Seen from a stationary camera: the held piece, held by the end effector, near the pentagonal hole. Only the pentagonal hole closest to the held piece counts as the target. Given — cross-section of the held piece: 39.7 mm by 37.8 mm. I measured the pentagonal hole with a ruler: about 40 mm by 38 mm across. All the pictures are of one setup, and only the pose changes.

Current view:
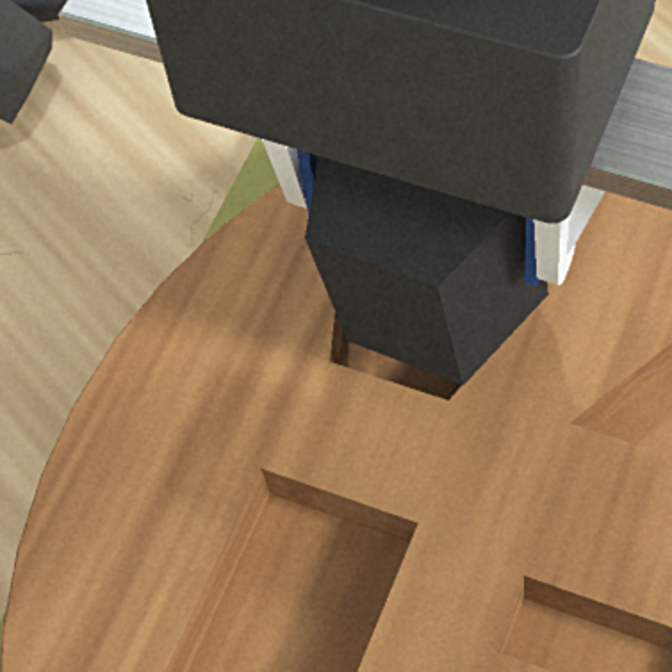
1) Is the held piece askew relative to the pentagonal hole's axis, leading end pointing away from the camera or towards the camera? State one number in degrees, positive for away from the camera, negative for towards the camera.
4
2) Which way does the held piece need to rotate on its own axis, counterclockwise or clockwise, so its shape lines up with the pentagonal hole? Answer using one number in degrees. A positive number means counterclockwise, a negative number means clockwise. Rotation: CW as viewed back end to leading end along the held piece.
4

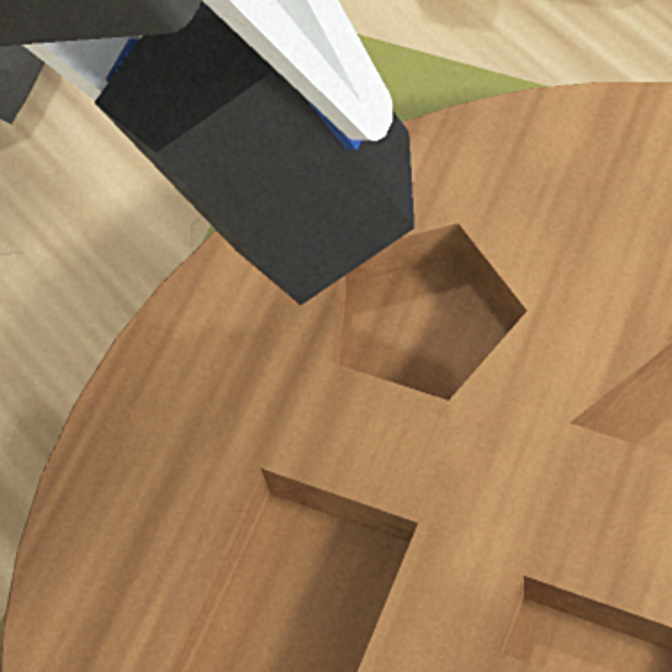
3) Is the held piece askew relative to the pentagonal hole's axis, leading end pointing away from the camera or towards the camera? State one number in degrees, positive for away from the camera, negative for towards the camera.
-13
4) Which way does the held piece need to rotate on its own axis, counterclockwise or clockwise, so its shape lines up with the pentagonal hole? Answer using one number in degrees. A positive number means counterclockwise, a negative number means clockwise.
27

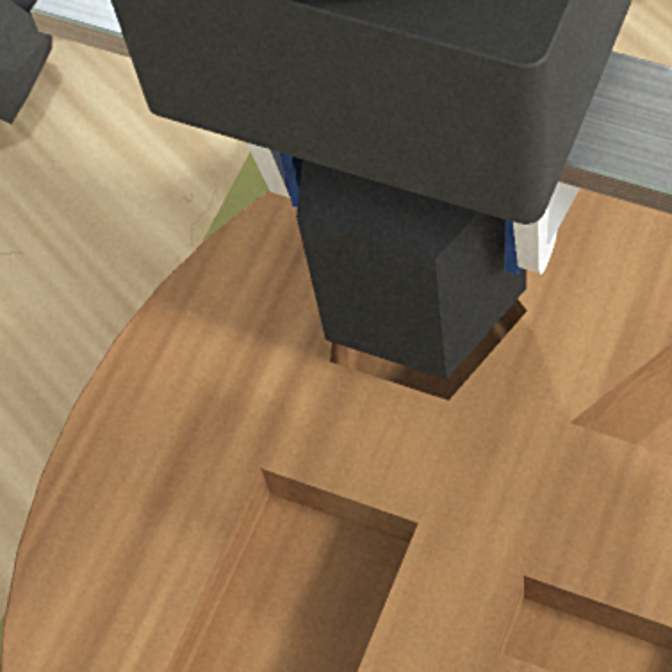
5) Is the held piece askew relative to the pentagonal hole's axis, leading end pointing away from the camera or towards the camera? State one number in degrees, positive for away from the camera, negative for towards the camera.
0
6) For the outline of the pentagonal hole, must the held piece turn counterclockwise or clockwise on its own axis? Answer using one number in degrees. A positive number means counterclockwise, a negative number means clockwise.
0

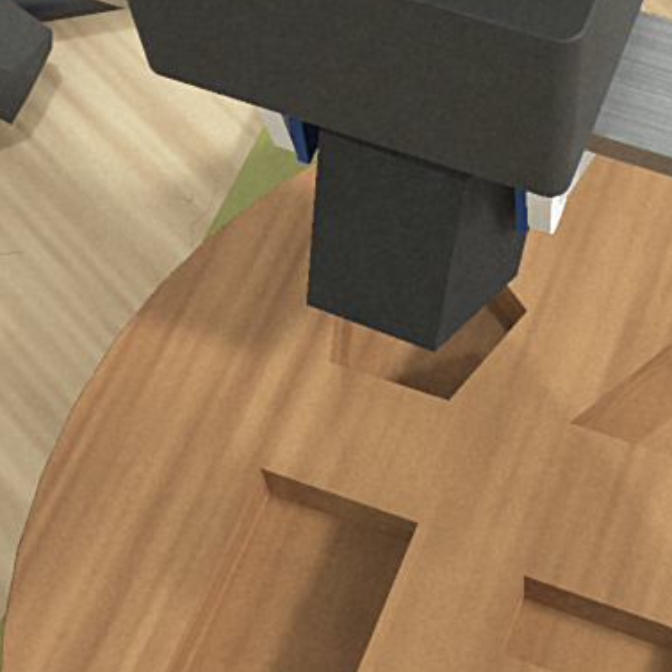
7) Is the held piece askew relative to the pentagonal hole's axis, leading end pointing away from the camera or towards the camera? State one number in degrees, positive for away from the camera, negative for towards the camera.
-9
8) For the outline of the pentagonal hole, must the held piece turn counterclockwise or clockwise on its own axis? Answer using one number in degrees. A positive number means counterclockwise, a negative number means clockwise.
0

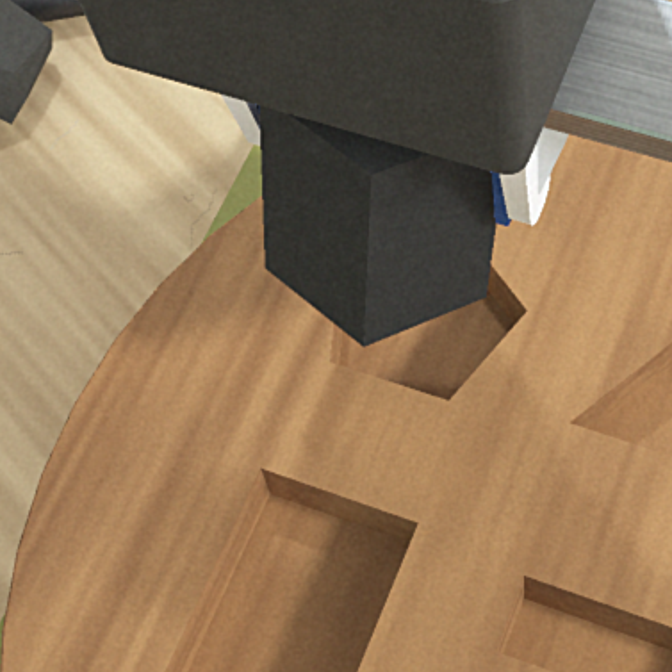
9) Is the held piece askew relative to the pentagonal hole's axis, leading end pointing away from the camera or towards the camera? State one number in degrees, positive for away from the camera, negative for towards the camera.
-8
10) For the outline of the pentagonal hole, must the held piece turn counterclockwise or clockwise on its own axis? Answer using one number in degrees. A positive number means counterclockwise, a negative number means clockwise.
22

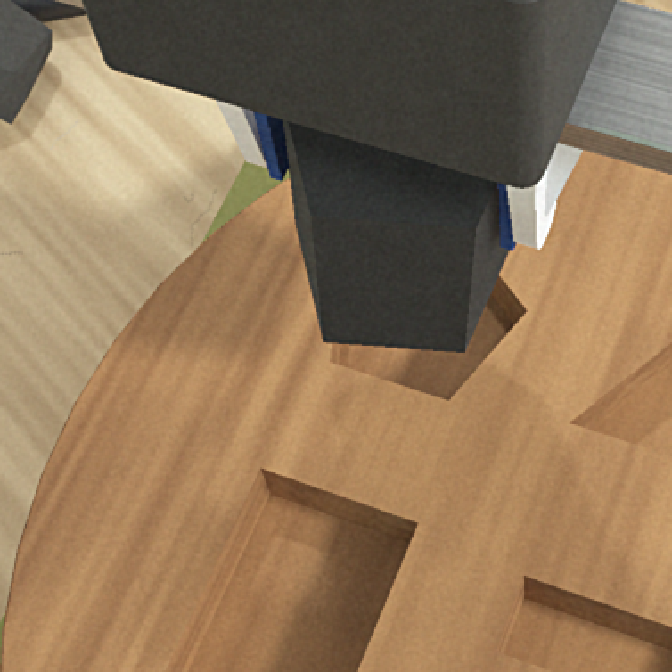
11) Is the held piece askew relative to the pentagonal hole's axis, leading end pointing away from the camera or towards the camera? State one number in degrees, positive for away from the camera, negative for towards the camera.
3
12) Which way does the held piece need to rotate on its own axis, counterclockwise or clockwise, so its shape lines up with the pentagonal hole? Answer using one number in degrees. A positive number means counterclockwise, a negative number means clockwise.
-17

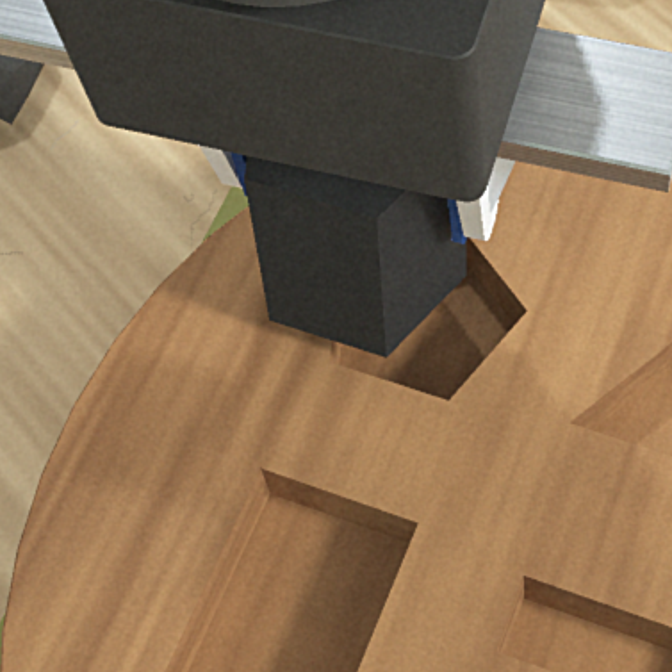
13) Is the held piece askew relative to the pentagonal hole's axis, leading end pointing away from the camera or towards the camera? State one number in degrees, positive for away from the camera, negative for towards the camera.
-5
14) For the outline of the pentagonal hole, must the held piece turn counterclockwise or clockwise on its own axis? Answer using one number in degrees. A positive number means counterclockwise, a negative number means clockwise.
0

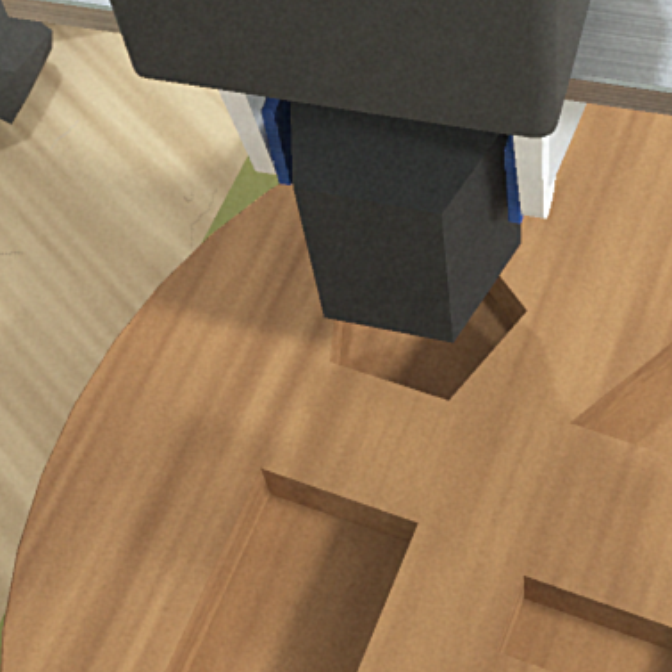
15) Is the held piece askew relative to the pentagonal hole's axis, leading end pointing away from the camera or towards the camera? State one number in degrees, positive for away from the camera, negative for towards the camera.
0
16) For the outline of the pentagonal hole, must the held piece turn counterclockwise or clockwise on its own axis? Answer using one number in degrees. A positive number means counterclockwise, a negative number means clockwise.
-7
